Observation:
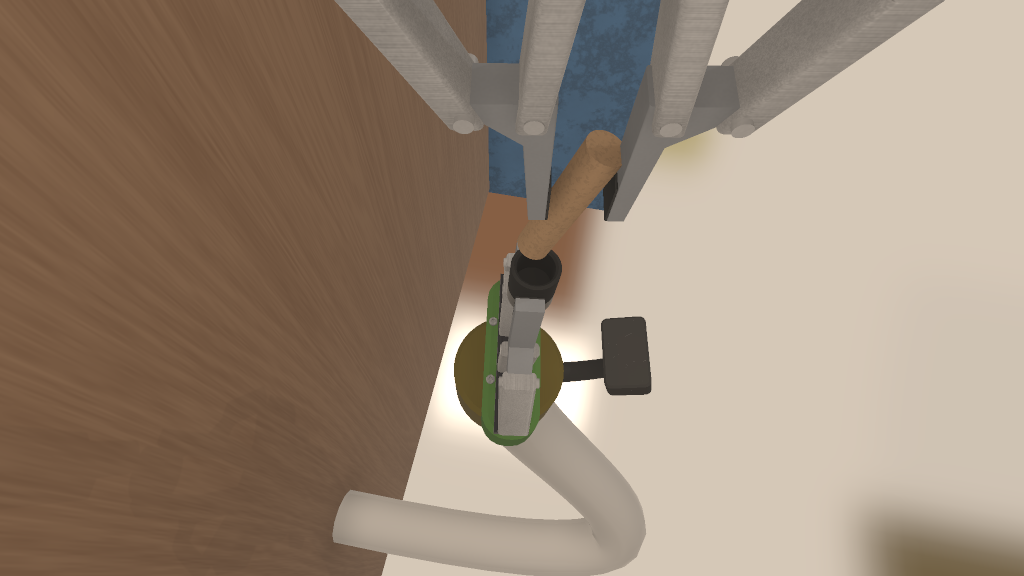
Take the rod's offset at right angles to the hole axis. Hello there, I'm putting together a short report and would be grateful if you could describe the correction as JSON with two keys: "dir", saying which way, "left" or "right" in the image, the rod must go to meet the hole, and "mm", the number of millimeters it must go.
{"dir": "right", "mm": 3.0}

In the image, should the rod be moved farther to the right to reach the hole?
Yes

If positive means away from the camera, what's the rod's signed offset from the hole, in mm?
+3.8 mm

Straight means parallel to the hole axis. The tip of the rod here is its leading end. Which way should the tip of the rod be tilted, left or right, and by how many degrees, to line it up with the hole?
Right, 15 degrees
